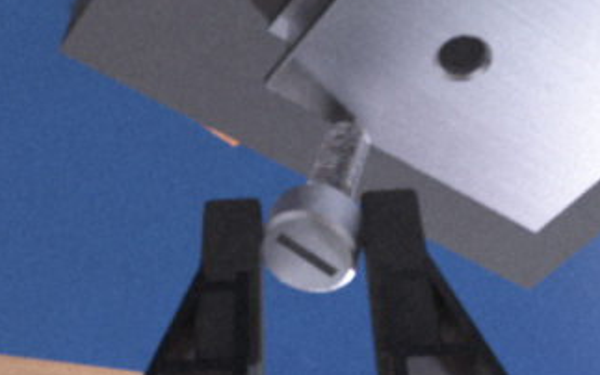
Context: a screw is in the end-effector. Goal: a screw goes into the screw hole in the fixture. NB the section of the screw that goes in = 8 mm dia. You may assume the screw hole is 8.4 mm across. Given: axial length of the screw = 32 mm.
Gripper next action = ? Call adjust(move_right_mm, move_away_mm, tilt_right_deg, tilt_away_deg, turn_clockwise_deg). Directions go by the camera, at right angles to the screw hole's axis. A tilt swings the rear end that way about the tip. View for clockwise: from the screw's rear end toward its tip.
adjust(20.9, -14.7, 11, 10, 0)
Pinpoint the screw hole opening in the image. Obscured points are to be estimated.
(462, 58)
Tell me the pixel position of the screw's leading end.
(348, 139)
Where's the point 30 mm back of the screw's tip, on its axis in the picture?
(310, 246)
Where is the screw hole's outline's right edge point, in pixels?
(487, 56)
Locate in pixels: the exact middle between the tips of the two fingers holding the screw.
(311, 211)
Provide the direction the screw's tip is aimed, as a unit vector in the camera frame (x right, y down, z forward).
[0.20, -0.47, 0.86]
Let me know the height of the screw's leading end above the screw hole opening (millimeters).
1.1 mm
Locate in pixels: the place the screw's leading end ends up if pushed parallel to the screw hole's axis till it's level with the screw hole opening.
(347, 135)
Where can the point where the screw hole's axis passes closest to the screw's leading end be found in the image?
(463, 62)
